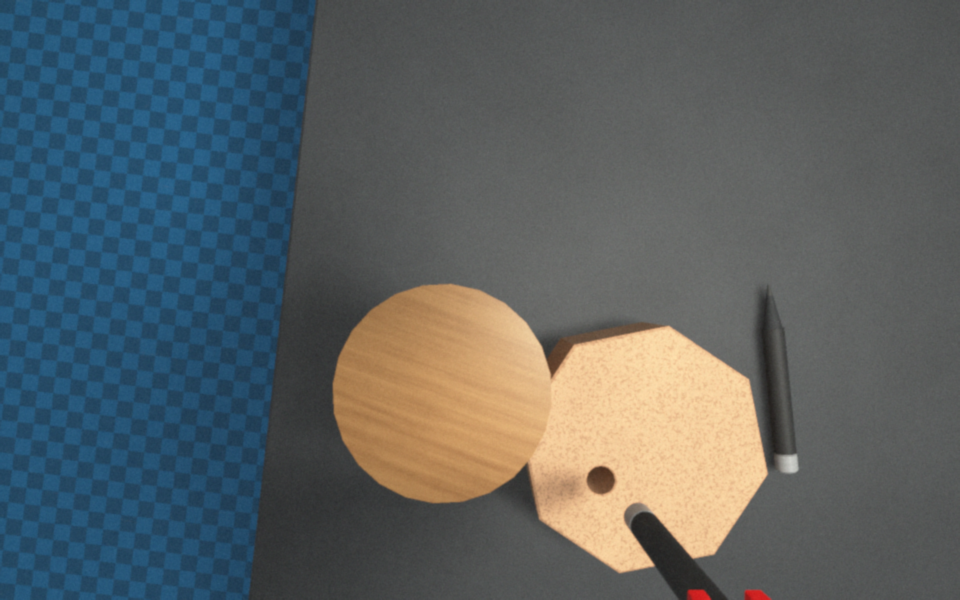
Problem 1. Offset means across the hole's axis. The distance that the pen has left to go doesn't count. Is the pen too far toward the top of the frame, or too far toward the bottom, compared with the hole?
Too far toward the top
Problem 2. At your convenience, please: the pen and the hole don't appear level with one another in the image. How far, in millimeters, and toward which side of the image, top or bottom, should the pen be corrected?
Toward the bottom, 0.9 mm
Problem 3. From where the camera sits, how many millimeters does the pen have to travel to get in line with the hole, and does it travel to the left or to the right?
4.2 mm, to the left
